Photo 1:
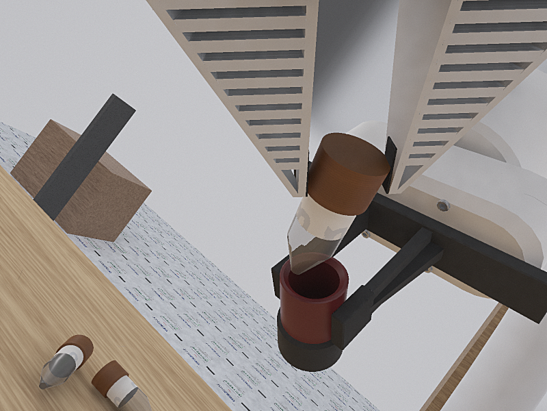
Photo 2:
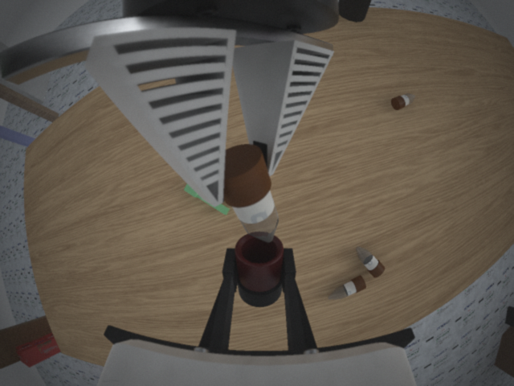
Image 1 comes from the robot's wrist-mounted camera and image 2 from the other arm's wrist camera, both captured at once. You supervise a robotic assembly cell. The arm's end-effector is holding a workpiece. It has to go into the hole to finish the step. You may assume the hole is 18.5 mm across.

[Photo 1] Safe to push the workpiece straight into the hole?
No. Tilt the workpiece's tail end 18 degrees left, pivoting on its tip. Move the workpiece 6 mm right. Then push it straight in.
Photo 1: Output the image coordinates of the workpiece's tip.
(296, 269)
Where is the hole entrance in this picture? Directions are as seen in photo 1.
(314, 275)
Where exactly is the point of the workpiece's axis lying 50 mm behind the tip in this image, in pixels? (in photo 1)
(355, 153)
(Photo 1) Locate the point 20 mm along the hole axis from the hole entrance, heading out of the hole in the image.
(316, 232)
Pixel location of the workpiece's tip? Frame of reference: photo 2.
(268, 239)
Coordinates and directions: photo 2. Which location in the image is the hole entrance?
(259, 247)
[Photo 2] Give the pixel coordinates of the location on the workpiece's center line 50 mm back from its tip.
(234, 160)
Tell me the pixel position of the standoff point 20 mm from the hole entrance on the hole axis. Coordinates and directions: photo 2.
(258, 216)
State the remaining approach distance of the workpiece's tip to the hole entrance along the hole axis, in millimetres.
2 mm
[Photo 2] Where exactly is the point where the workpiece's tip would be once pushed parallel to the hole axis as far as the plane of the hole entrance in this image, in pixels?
(268, 241)
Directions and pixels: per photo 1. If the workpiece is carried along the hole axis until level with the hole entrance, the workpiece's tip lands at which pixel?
(296, 273)
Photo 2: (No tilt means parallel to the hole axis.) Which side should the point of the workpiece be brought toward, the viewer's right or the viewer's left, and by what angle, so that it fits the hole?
The viewer's left, 15°
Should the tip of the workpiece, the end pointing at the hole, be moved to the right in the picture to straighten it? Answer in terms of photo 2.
No
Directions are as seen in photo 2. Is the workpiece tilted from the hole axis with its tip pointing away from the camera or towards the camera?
away
